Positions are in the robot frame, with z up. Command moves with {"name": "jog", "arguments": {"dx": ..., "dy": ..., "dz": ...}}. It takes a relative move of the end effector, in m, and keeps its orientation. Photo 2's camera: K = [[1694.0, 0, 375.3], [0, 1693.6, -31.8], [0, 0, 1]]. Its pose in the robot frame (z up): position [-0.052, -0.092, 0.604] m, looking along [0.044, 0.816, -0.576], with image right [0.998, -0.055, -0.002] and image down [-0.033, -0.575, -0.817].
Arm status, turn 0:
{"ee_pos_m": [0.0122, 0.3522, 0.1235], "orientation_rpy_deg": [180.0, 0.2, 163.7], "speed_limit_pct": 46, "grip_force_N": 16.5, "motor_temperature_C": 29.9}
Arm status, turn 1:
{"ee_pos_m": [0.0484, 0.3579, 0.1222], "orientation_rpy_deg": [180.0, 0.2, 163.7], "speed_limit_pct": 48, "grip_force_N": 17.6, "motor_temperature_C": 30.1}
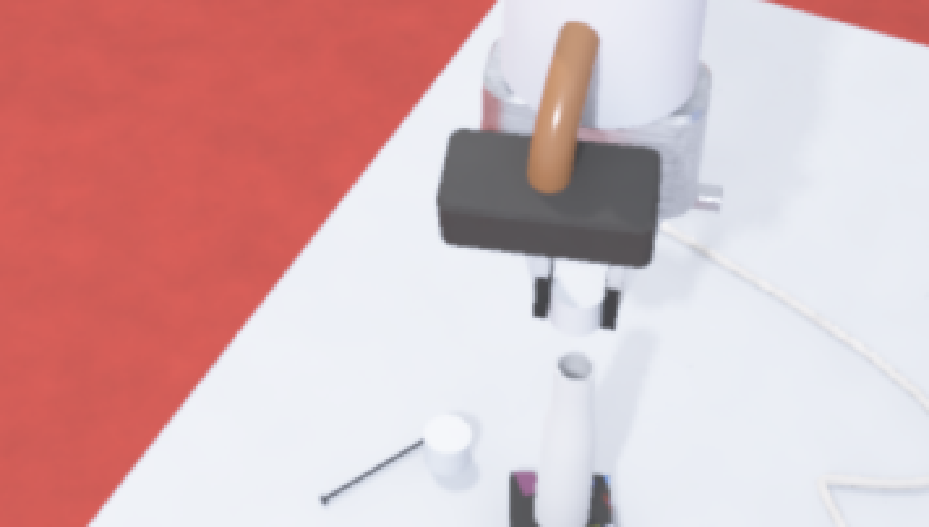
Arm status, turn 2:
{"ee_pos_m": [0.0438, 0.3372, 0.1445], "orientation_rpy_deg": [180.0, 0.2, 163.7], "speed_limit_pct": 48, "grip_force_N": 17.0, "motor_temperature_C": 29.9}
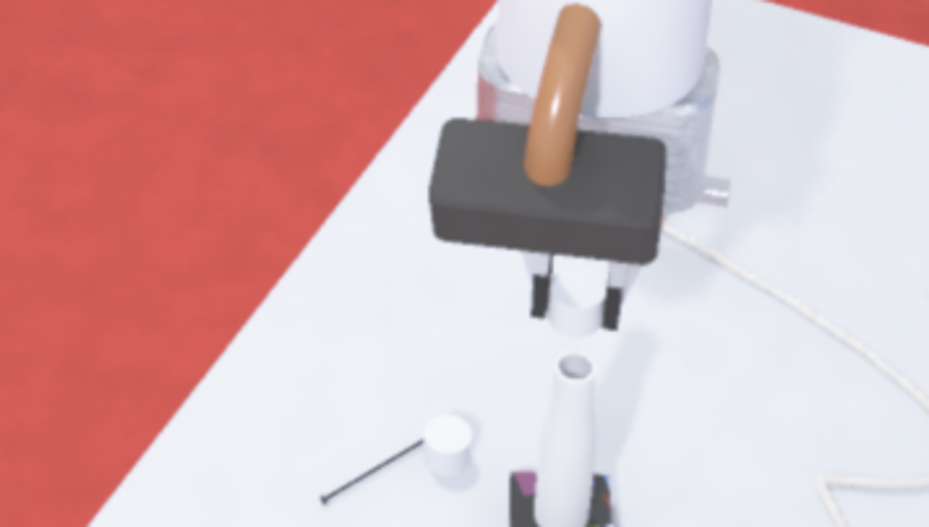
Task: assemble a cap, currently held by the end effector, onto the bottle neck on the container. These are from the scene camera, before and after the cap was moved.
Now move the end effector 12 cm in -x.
{"name": "jog", "arguments": {"dx": -0.1200, "dy": 0.0000, "dz": 0.0000}}

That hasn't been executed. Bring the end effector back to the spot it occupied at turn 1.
{"name": "jog", "arguments": {"dx": 0.0046, "dy": 0.0207, "dz": -0.0223}}
